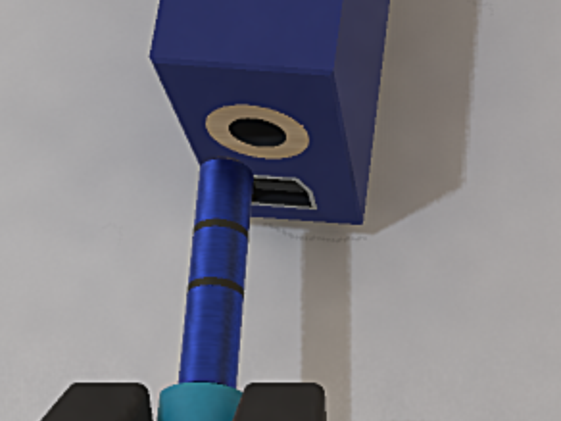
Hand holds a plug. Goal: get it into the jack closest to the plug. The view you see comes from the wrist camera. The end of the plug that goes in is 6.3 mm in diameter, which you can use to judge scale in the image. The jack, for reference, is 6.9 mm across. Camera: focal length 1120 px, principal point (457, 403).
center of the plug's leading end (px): (227, 167)
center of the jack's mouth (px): (257, 132)
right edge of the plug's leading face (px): (245, 169)
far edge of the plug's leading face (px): (225, 177)
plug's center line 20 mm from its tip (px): (213, 317)
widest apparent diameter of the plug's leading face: 38 px
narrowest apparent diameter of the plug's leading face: 20 px
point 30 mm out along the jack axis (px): (221, 370)
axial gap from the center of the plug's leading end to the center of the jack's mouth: 4.4 mm
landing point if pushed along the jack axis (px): (232, 134)

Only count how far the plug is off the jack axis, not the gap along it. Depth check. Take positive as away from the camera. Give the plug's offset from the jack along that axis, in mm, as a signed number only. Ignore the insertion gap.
+1.8

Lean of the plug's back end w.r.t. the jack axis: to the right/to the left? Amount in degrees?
3 degrees right

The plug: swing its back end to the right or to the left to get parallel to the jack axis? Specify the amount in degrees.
3 degrees left

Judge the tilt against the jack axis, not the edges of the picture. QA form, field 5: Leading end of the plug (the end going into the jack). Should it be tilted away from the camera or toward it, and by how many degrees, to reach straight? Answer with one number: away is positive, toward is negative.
-7°
